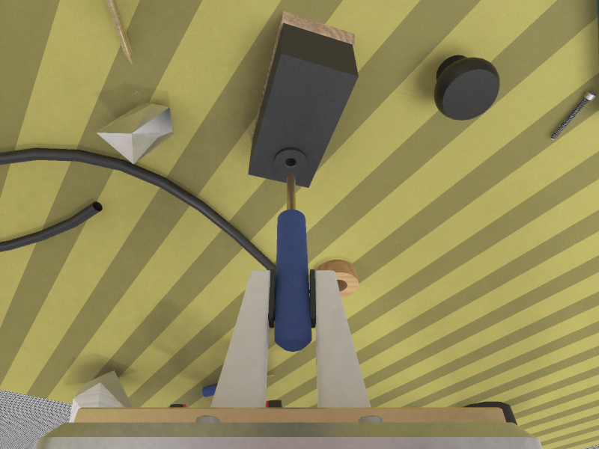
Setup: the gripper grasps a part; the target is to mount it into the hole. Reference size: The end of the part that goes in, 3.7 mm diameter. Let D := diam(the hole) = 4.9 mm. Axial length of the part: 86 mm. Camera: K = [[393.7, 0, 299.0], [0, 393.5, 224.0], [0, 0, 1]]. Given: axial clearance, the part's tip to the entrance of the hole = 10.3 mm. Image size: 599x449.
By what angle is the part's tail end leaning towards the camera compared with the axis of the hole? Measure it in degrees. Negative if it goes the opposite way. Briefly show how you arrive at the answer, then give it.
If it were straight, the part would be seen about 42° from end-on
It's seen about 35° from end-on
Its tail end leans 42 - 35 = 7° closer to the camera, so its leading end points farther from the camera
Answer: 7
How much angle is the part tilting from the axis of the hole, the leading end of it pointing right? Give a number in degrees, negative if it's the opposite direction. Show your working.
Leading end at (290, 171)
50 mm back along its center line: (291, 253)
If it were straight, that would be at (288, 263)
The difference has a component of 2.9 px right
At about 2.8 px/mm, that's 2.9 / 2.8 = 1.0 mm
Its tail end leans asin(1.0 / 50) = 1° that way, so its leading end points left
Answer: -1
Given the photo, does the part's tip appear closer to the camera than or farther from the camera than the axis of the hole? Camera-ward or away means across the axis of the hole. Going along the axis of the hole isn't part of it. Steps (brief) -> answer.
Leading end at (290, 171), hole at (290, 163)
Gap along the axis ≈ 10.3 mm
Pushed straight in, it lands at (291, 156)
Its miss has a component of 6.6 px closer to the camera
Scale that way ≈ 1.66 px/mm
Offset = 6.6 / 1.66 = 4.0 mm
Answer: closer
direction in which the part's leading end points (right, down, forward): [-0.02, -0.68, 0.74]
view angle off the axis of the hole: 40°
